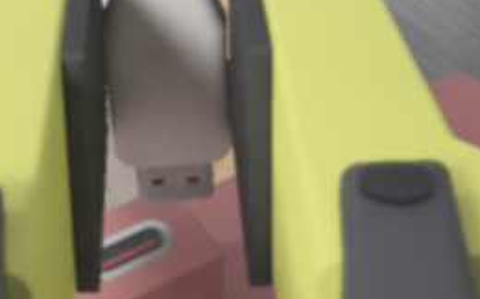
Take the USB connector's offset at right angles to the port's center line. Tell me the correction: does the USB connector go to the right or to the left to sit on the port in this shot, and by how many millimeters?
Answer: To the left, 5.3 millimeters
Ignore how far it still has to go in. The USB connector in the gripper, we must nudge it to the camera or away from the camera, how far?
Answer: To the camera, 4.6 mm.
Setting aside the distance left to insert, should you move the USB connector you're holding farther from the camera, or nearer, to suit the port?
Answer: Nearer
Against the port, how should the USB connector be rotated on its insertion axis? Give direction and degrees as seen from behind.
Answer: Anticlockwise 30°
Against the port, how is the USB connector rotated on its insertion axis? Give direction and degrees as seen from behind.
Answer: Clockwise 30°
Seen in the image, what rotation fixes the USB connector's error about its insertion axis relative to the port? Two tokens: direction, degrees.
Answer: anticlockwise 30
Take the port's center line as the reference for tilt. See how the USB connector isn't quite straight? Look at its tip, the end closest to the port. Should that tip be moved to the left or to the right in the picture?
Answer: Left
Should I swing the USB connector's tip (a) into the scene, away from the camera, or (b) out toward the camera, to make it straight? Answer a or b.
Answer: a
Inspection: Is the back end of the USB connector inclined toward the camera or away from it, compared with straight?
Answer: The back end is inclined 3° away from the camera.
